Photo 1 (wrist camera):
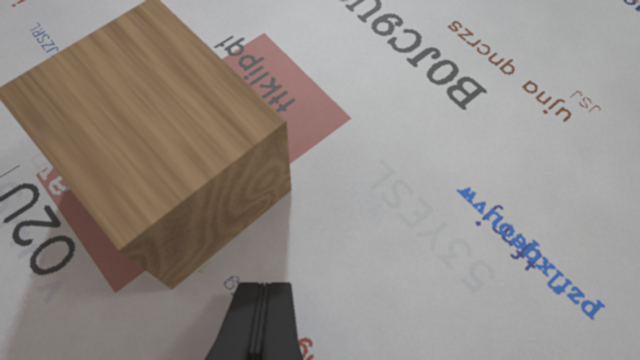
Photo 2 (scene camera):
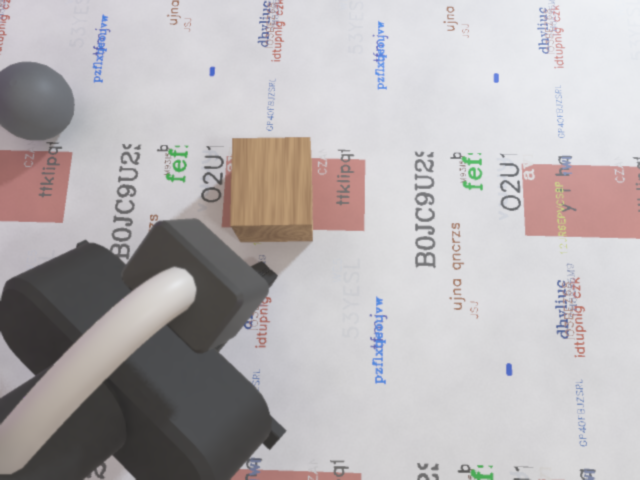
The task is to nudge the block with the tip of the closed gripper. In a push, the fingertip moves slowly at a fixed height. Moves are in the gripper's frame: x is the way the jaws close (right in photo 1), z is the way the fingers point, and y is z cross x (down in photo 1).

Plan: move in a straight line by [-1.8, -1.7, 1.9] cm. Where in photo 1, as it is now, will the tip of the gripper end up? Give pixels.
[202, 199]

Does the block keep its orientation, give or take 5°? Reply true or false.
true
